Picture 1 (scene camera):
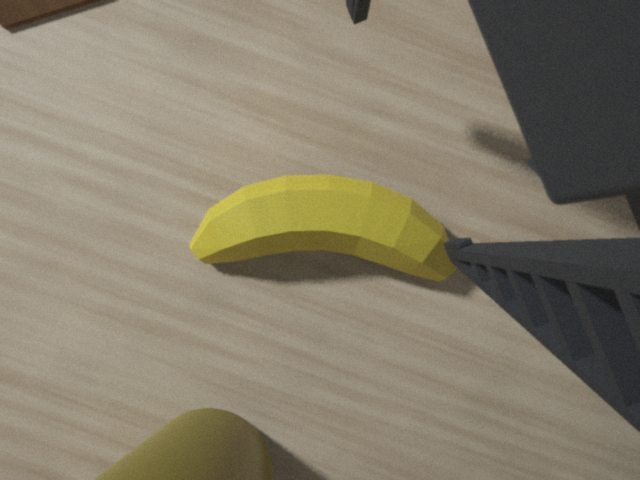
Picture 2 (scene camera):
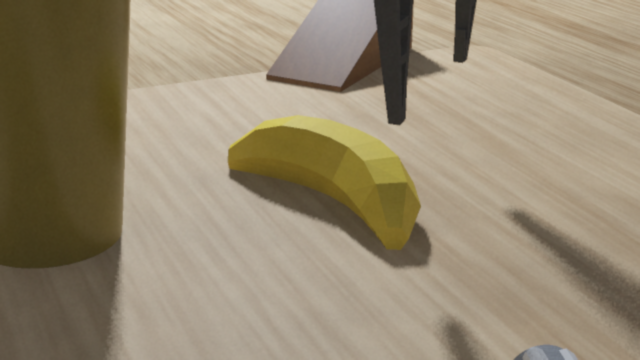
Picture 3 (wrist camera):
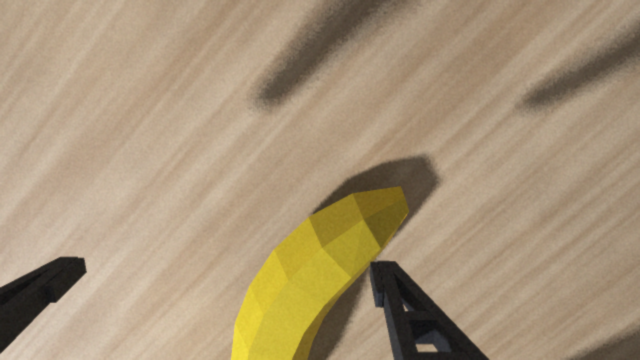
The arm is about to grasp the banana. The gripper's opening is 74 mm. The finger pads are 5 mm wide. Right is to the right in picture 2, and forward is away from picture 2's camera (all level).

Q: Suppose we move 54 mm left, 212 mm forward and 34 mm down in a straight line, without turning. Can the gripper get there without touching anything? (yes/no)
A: no
